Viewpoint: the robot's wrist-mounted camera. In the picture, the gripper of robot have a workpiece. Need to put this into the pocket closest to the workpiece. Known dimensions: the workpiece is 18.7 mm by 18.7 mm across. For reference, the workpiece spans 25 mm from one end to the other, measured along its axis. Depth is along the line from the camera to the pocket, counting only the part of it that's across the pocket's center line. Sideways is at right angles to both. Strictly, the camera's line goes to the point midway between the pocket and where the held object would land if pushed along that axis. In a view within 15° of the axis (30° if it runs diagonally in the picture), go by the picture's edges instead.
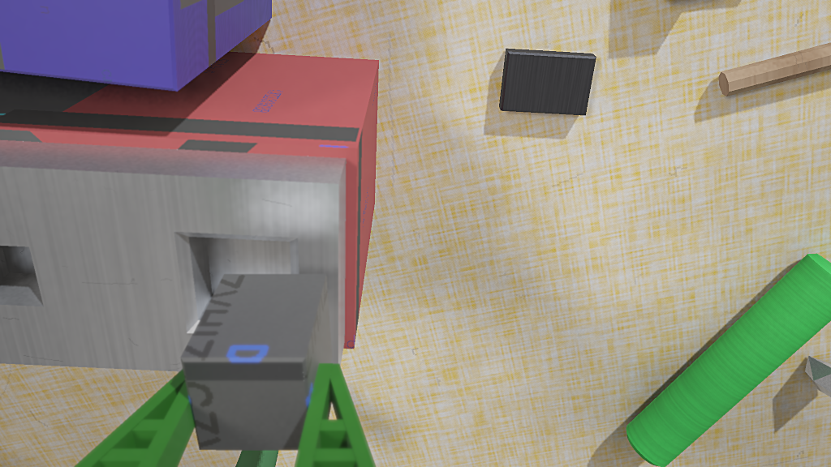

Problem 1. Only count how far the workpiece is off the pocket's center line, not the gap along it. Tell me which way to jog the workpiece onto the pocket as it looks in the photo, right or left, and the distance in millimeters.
Left, 9.2 millimeters
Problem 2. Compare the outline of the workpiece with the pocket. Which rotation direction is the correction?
Clockwise
